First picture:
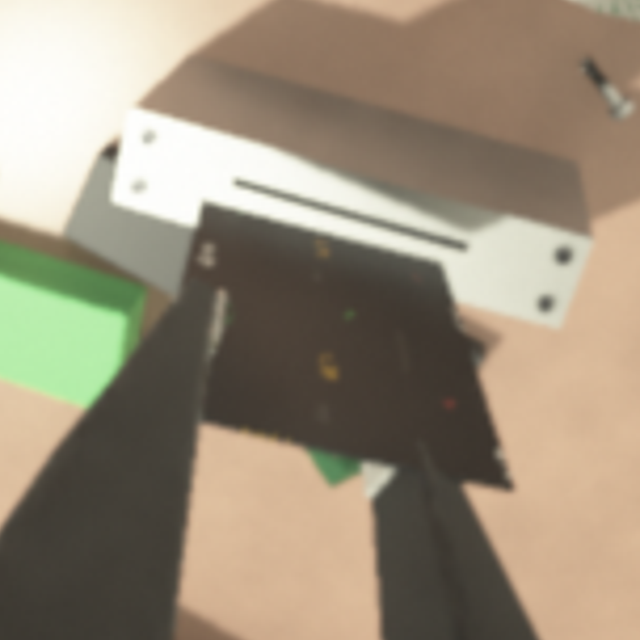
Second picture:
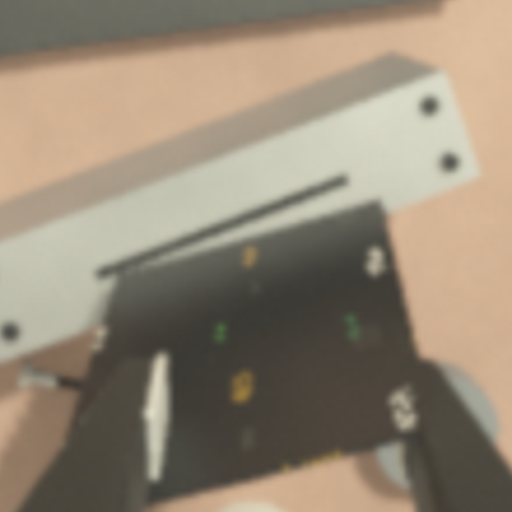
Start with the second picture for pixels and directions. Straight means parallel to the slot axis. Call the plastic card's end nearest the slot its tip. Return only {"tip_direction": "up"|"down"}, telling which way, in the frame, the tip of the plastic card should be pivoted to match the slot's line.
{"tip_direction": "down"}
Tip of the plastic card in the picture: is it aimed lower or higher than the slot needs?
higher
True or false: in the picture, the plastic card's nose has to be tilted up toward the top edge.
False
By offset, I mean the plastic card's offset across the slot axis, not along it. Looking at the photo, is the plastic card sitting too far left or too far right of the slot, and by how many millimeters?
Too far right, 4.3 mm
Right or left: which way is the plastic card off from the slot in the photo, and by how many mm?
Right, 4.3 mm
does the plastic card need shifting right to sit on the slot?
no
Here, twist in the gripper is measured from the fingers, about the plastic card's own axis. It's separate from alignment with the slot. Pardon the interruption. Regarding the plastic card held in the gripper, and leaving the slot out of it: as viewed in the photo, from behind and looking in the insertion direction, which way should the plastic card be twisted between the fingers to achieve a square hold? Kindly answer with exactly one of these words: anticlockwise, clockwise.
clockwise
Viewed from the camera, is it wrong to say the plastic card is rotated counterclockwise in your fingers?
No
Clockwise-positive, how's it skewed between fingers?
-17°
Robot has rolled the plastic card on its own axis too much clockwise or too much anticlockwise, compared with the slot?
clockwise
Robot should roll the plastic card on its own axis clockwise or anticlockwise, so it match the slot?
anticlockwise
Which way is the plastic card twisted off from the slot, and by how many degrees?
Clockwise, 2°
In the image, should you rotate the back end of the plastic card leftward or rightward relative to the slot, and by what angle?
Rightward, 7°
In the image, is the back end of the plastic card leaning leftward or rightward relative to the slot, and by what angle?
Leftward, 7°
